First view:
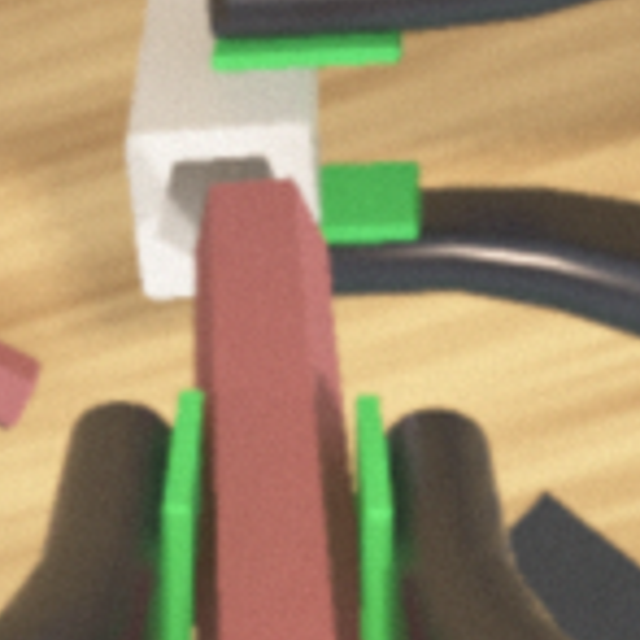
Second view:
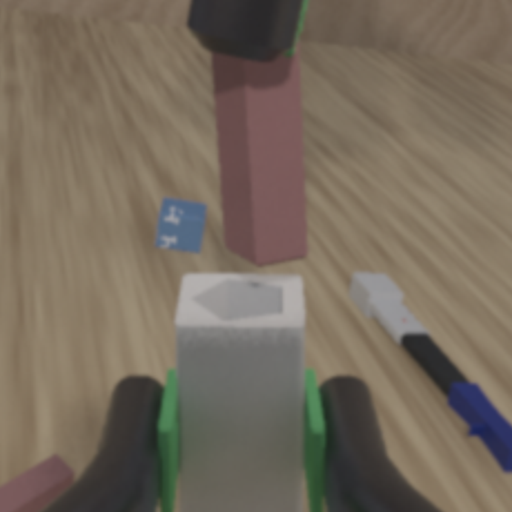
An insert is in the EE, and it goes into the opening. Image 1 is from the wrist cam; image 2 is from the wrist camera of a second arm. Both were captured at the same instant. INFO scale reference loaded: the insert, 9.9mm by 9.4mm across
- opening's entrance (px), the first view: [224, 212]
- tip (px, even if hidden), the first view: [256, 223]
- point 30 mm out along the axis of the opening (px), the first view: [209, 457]
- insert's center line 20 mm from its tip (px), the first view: [267, 400]
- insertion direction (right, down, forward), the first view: [0.04, -0.37, 0.93]
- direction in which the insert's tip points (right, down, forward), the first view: [-0.01, -0.42, 0.91]
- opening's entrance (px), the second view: [241, 299]
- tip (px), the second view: [270, 250]
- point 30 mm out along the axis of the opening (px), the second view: [240, 51]
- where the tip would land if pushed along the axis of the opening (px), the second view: [270, 310]
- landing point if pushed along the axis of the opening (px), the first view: [258, 172]
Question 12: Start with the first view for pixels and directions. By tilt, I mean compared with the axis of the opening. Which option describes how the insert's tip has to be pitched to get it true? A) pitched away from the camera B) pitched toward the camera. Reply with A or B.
A
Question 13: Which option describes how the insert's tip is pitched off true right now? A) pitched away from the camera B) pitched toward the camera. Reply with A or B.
B
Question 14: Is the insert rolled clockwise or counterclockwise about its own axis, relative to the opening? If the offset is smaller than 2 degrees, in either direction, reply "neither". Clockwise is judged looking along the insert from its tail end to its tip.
neither
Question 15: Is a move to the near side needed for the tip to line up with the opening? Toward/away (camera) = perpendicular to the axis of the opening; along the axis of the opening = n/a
no
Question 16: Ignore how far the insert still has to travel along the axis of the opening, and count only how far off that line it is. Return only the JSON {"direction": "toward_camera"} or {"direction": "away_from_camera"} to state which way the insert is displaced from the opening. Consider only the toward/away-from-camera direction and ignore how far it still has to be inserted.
{"direction": "toward_camera"}
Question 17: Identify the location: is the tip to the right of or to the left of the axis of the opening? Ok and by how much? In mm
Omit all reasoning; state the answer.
right, 2.5 mm
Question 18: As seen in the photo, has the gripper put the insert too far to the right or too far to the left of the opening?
It has put it too far to the right.
